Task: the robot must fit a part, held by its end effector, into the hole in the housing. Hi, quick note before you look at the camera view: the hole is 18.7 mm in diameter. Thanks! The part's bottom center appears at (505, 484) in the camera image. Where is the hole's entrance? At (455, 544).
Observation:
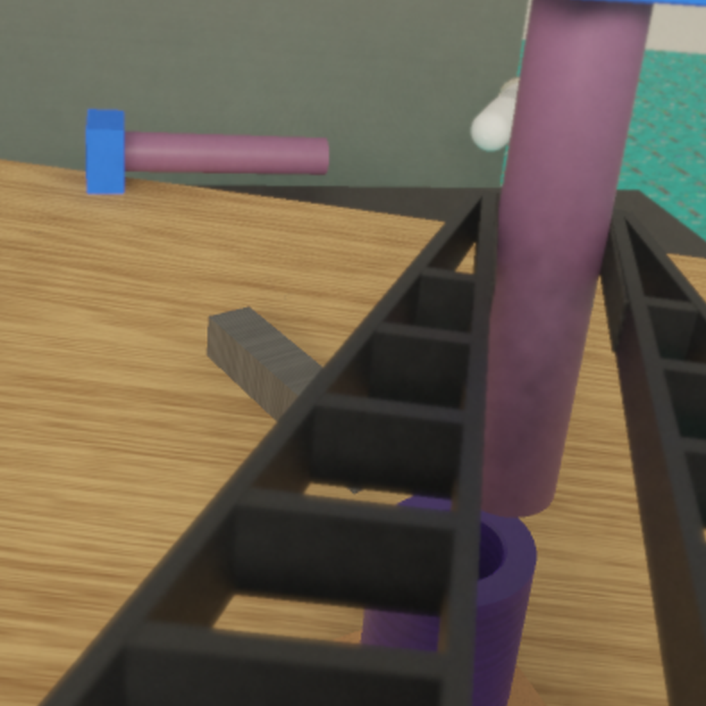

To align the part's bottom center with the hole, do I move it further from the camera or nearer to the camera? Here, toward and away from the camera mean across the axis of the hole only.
Further
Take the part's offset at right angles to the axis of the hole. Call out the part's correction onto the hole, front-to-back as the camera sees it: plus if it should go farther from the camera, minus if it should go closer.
+4.9 mm
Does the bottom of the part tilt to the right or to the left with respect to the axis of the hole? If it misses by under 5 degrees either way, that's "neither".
neither
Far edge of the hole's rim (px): (462, 512)
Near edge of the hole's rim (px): (448, 579)
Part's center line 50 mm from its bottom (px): (552, 226)
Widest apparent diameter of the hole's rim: 98 px
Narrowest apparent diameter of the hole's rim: 68 px
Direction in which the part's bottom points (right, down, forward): [-0.15, 0.92, 0.35]
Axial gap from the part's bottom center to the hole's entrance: 19.2 mm
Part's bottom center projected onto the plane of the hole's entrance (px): (490, 569)
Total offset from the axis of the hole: 8.8 mm
